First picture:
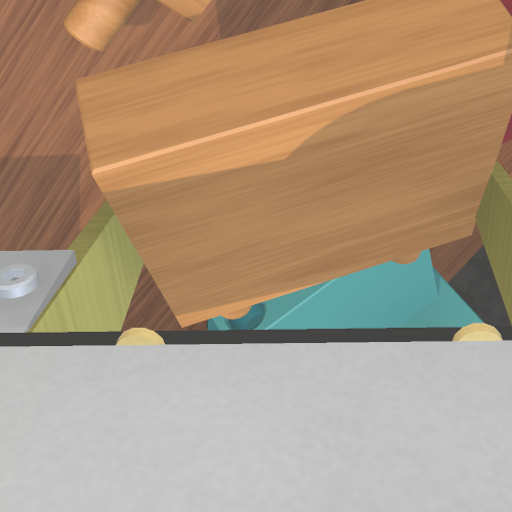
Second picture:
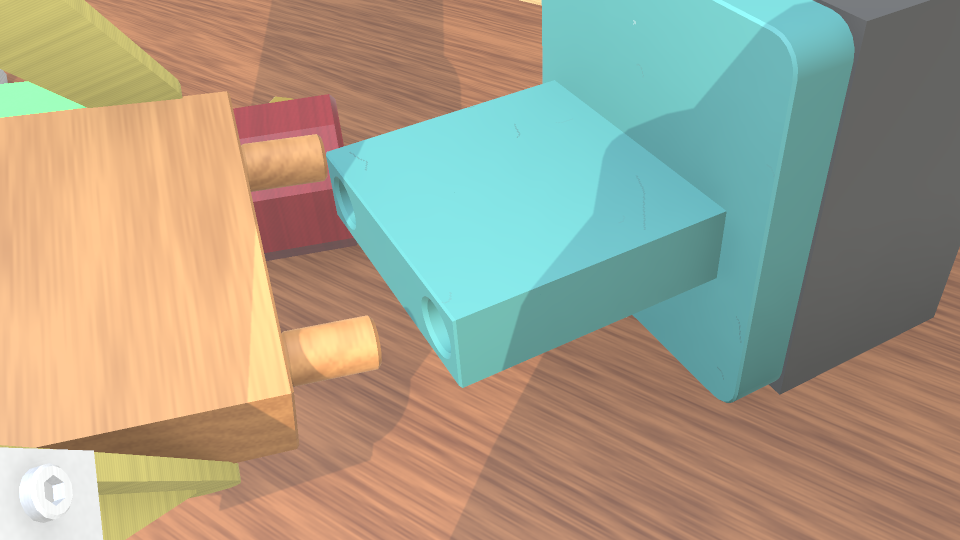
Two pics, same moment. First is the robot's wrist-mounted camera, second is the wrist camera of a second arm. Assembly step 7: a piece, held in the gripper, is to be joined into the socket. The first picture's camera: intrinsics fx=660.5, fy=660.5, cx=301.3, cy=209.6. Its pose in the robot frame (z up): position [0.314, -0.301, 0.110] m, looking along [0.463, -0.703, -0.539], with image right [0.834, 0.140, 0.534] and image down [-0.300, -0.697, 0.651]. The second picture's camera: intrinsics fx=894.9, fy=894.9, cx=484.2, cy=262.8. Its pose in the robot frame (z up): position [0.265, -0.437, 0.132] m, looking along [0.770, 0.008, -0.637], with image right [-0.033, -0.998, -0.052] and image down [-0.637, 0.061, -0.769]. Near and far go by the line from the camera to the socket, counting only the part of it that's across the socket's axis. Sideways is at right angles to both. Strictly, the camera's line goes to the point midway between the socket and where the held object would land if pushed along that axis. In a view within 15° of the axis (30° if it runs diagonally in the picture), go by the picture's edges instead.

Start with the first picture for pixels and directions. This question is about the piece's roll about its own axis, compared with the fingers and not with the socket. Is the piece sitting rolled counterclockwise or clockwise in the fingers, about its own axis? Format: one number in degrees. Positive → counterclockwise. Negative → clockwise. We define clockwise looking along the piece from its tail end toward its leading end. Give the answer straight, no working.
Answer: 18

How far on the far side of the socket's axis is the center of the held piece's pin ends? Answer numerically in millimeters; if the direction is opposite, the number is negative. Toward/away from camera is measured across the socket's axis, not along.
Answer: -7.5

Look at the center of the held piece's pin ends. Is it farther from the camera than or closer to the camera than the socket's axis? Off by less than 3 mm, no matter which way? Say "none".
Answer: closer

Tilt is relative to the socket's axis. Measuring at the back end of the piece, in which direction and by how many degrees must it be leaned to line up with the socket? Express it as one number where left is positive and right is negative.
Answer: +10°

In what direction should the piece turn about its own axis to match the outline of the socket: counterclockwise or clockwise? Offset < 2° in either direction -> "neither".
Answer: counterclockwise

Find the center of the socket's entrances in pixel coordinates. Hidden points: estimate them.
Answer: (312, 261)

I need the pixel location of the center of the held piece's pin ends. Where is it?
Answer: (319, 275)

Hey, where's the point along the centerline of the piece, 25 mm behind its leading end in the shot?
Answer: (314, 217)

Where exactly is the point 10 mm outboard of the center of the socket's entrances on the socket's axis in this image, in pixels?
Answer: (302, 242)

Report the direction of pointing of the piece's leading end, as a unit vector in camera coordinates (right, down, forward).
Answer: [0.06, 0.52, 0.85]

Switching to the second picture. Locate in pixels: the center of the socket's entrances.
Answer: (386, 260)

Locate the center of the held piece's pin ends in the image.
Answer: (347, 242)

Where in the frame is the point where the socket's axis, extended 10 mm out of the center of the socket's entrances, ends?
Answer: (331, 280)

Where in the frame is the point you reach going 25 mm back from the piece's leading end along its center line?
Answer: (189, 269)

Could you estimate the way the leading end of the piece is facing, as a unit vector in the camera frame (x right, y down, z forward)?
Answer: [0.95, -0.17, 0.27]

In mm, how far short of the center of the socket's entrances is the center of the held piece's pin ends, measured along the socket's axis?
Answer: 6.4 mm

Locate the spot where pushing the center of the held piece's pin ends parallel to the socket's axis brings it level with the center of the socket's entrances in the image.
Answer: (383, 229)

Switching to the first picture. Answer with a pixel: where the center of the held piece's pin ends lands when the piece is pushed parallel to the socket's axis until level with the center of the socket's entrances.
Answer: (325, 286)

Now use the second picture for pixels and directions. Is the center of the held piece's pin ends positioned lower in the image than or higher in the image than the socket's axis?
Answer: higher

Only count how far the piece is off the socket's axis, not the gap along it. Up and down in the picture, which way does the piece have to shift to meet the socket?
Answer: Down
